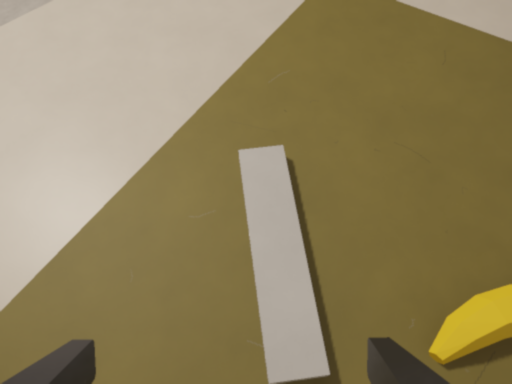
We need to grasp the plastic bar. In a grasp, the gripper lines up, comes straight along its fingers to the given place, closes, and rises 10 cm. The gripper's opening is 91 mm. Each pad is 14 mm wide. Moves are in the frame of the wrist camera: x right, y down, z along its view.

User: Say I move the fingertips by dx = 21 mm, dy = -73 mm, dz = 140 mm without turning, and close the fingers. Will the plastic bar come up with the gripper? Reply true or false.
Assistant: false

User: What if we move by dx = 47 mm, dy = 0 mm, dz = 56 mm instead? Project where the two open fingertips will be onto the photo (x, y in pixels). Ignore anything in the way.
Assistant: (242, 306) and (431, 305)
